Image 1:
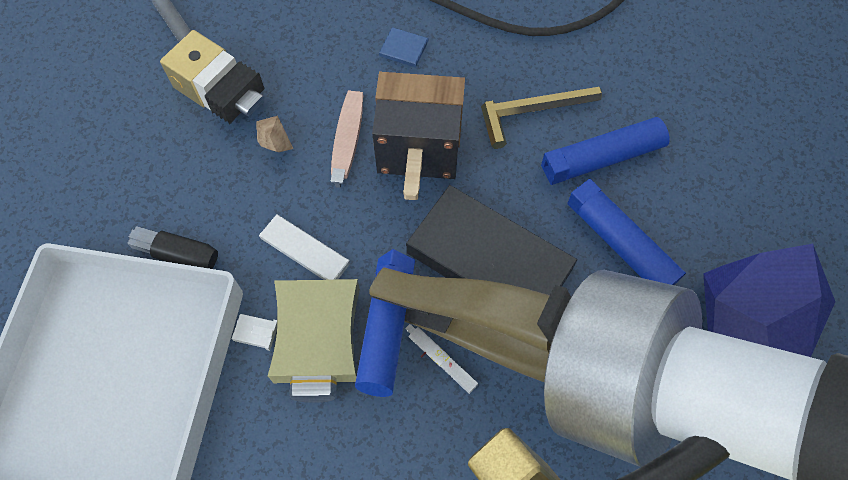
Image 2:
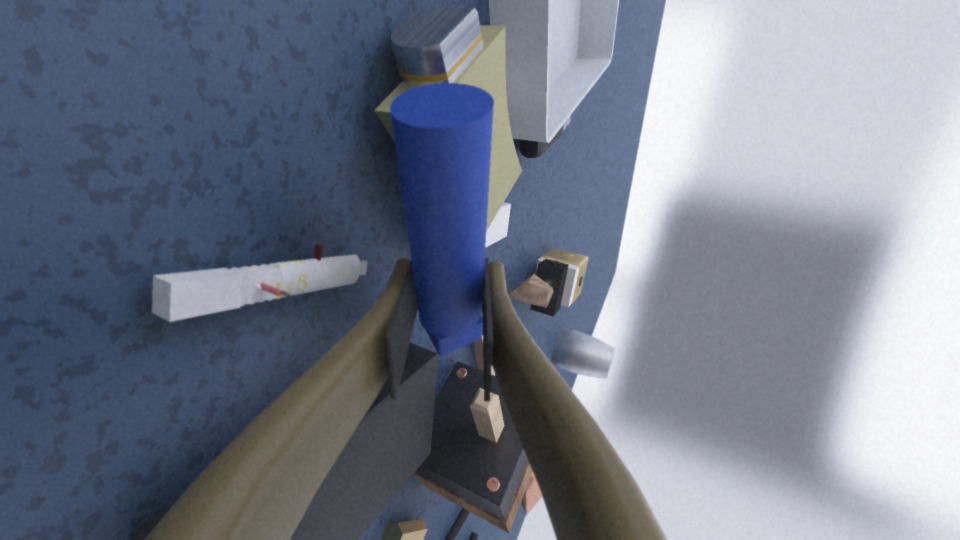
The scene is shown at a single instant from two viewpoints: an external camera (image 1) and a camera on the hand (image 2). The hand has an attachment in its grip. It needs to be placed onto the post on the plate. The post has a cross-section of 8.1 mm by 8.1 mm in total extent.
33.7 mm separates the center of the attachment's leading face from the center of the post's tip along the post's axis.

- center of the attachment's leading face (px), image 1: [396, 259]
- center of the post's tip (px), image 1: [410, 197]
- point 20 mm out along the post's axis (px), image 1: [407, 229]
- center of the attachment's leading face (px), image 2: [451, 329]
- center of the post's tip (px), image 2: [483, 399]
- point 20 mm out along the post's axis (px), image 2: [476, 372]
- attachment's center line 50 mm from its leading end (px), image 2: [446, 212]
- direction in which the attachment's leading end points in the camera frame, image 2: [-0.02, 0.67, 0.75]
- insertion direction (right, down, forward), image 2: [0.14, 0.68, 0.72]
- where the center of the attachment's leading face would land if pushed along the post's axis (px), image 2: [466, 379]
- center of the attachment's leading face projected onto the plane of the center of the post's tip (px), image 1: [402, 205]

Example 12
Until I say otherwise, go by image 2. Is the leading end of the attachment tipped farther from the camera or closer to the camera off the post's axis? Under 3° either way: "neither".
farther

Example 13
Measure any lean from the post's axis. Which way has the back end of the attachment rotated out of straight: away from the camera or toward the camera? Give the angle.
Toward the camera, 4°

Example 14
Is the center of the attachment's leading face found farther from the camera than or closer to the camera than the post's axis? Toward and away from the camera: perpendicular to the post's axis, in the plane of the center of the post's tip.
farther

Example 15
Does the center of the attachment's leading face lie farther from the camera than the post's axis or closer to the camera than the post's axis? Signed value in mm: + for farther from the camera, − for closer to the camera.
10.1

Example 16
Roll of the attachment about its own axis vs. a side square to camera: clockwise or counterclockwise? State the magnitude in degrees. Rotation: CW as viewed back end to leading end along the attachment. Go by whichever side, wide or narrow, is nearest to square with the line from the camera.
counterclockwise, 24°

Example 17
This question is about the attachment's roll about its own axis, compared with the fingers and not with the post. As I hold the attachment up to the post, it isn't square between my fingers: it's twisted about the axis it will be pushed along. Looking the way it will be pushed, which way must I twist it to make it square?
Clockwise

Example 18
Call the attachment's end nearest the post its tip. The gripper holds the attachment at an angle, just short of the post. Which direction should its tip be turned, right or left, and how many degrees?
Right, 8 degrees

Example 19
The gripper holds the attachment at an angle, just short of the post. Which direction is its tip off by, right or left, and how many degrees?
Left, 8 degrees

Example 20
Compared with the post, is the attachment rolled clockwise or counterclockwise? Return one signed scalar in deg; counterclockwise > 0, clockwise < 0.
-36

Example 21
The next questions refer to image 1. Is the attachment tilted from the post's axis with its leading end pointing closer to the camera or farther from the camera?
farther

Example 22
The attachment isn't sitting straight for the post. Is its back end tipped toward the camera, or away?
Toward
